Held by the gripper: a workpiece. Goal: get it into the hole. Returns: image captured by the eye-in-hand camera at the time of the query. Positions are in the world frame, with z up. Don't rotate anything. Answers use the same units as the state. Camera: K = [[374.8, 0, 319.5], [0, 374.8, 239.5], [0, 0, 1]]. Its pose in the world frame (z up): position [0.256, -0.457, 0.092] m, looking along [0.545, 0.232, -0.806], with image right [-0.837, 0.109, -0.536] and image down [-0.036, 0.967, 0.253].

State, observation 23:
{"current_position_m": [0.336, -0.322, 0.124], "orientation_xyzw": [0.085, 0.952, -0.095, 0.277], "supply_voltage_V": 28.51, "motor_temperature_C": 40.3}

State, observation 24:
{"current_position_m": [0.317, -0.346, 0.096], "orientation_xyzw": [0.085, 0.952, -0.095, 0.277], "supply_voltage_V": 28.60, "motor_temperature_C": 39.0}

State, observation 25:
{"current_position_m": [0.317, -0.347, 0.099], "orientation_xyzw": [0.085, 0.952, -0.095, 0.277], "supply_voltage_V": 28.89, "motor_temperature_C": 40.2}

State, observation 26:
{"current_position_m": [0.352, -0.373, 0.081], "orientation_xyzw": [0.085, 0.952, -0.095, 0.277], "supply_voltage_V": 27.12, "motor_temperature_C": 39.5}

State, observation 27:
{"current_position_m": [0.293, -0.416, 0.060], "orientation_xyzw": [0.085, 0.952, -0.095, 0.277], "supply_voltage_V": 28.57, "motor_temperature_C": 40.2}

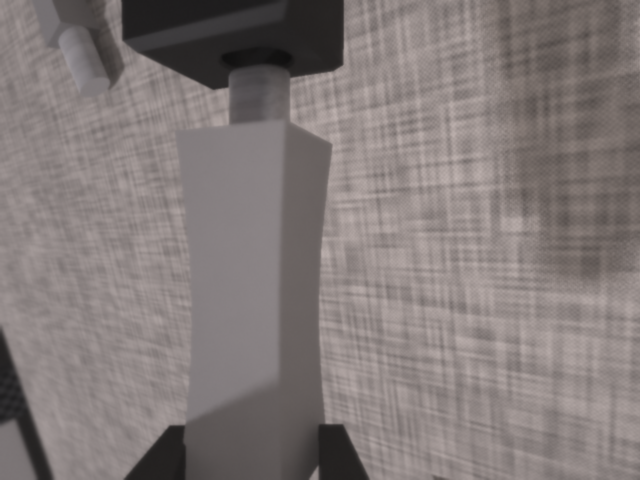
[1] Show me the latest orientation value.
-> [0.085, 0.952, -0.095, 0.277]
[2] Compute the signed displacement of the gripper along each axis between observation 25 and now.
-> [-0.024, -0.069, -0.039]
